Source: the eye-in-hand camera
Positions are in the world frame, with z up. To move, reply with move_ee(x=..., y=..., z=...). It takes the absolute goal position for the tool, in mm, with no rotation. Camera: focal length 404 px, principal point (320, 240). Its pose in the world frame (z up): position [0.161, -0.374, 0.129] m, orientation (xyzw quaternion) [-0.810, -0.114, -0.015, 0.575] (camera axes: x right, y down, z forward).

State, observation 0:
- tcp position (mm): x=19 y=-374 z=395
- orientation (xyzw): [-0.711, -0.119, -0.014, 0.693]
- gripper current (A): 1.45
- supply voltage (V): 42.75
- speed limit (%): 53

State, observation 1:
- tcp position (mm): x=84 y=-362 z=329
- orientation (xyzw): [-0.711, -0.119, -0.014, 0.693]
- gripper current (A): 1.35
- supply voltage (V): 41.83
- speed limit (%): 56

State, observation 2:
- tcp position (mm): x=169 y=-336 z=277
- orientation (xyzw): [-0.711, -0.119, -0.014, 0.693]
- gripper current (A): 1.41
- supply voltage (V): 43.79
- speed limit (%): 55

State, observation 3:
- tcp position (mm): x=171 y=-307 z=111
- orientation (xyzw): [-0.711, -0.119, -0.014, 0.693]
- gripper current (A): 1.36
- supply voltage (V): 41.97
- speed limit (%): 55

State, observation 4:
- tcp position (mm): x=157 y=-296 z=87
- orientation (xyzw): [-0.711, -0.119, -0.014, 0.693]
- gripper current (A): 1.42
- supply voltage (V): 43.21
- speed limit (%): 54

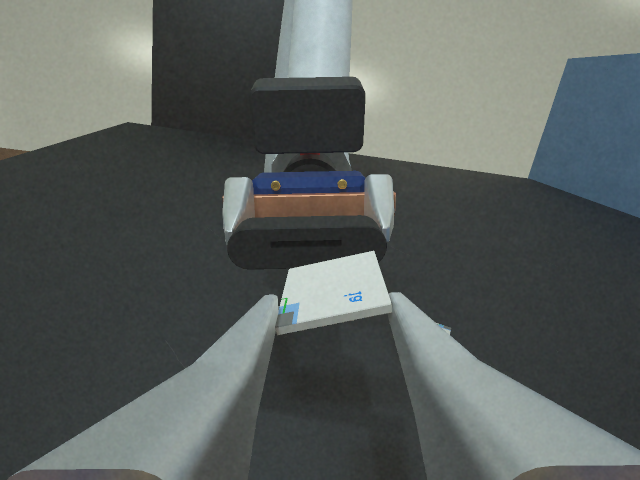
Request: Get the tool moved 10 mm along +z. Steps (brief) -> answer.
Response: Now at x=157 y=-296 z=87
Move by x=0 y=0 z=10
x: 157 + 0 = 157
y: -296 + 0 = -296
z: 87 + 10 = 97
So: move_ee(x=157, y=-296, z=97)

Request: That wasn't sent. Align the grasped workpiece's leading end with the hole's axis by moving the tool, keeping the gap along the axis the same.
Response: move_ee(x=150, y=-298, z=83)
